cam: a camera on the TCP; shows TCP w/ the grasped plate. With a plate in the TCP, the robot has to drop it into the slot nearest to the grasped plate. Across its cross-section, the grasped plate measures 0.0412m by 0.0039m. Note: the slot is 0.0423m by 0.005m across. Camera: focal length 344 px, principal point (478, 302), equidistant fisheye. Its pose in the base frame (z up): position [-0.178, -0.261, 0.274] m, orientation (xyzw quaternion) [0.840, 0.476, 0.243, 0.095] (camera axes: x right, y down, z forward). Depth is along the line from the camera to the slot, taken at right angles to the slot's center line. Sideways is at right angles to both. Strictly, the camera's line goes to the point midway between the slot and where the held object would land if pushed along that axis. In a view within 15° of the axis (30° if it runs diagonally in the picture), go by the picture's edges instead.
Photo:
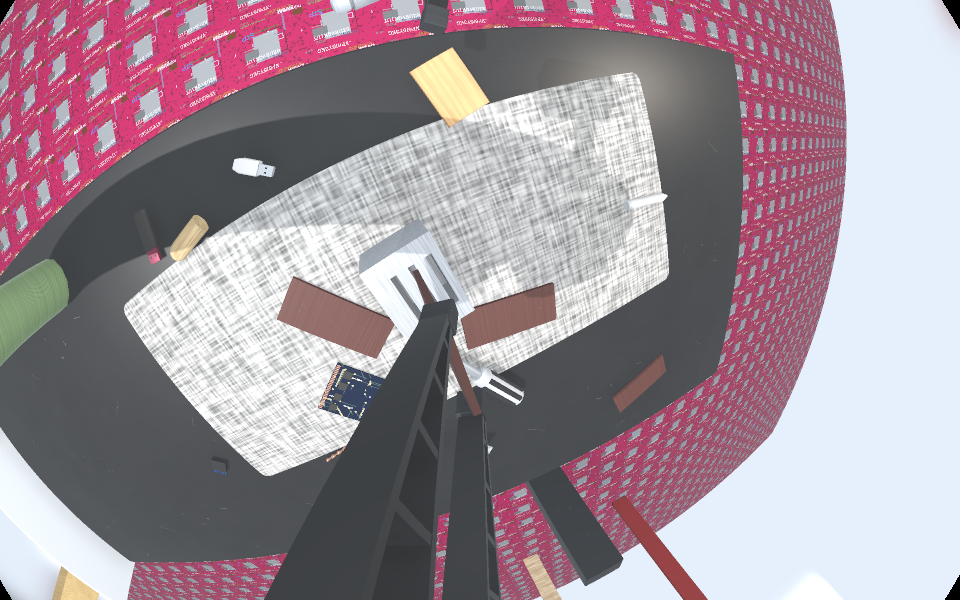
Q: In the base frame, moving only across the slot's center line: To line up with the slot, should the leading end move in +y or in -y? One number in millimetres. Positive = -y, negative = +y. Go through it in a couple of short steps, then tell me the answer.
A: Move right ≈ 2.6 mm, along [0.11, 0.99, 0.00]
Move away from the camera ≈ 2.8 mm, along [0.99, -0.11, 0.00]
y: 2.6 × 0.99 + 2.8 × -0.11 = 2.3 mm
So: -2.3
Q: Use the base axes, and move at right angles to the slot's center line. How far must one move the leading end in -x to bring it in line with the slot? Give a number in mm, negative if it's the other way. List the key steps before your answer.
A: Move right ≈ 2.6 mm, along [0.11, 0.99, 0.00]
Move away from the camera ≈ 2.8 mm, along [0.99, -0.11, 0.00]
x: 2.6 × 0.11 + 2.8 × 0.99 = 3.1 mm
So: -3.1
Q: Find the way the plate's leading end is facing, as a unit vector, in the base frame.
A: [0.05, 0.00, -1.00]
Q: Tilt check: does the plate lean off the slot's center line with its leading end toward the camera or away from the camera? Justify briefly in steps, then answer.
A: Leading end at (425, 298)
50 mm back along its center line: (440, 331)
If it were straight, that would be at (442, 334)
The difference has a component of 3.7 px toward the camera
At about 1.63 px/mm, that's 3.7 / 1.63 = 2.3 mm
Its back end leans asin(2.3 / 50) = 3° that way, so its leading end points away from the camera
So: away
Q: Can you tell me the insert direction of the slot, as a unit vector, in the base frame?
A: [0.00, 0.00, -1.00]
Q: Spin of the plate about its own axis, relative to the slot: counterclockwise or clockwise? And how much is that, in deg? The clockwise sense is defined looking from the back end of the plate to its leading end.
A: 12° clockwise
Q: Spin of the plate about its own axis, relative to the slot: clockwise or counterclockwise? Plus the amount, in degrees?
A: 12° clockwise
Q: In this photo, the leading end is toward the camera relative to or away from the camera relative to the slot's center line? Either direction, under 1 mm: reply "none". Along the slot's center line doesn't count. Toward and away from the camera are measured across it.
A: toward
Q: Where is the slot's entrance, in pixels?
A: (425, 289)
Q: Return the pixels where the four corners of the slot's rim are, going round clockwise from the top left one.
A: (407, 268), (413, 264), (443, 310), (437, 314)
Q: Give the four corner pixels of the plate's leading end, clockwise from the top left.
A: (412, 271), (418, 268), (438, 323), (432, 325)
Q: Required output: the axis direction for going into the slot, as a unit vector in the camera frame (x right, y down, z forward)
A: [-0.32, -0.39, 0.86]
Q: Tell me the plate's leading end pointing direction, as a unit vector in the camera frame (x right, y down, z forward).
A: [-0.30, -0.35, 0.89]
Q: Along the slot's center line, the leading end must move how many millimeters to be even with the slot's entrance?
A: 18.6 mm
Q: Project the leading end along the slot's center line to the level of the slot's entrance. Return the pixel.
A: (420, 288)
